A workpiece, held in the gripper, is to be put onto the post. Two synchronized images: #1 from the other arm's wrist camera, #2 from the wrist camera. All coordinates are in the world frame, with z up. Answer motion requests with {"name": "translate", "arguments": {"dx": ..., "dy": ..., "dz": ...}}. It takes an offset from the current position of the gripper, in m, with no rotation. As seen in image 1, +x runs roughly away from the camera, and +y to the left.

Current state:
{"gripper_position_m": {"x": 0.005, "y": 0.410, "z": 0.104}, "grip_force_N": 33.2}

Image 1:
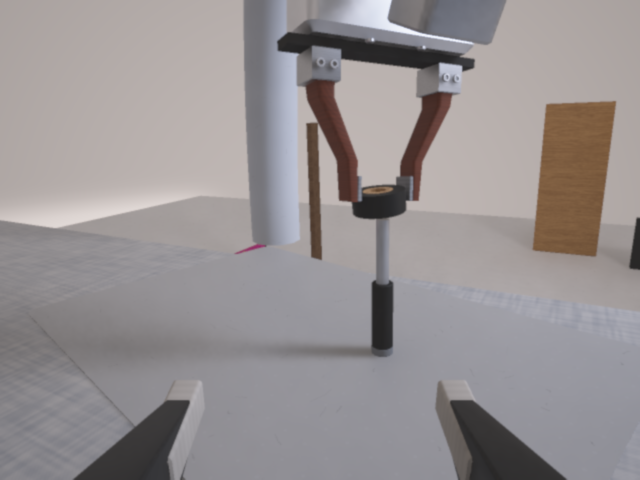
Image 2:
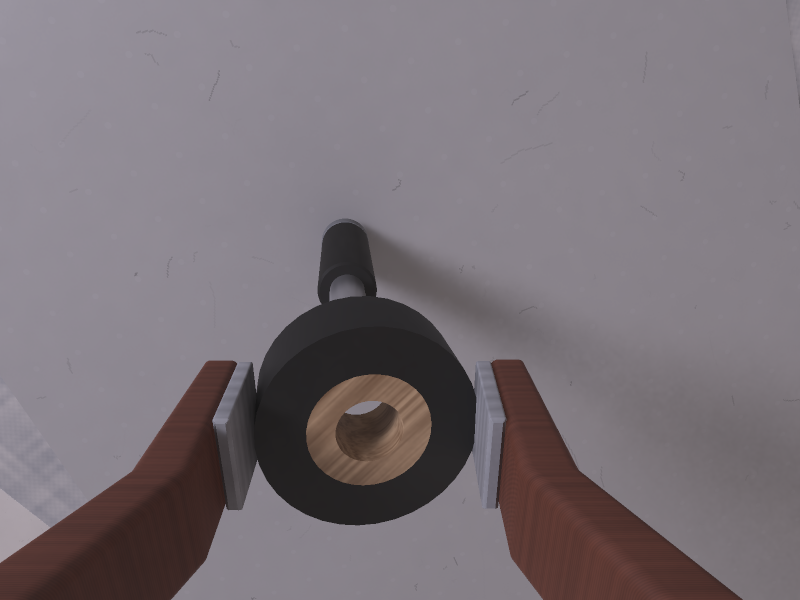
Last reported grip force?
33.2 N

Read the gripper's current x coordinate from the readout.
0.005
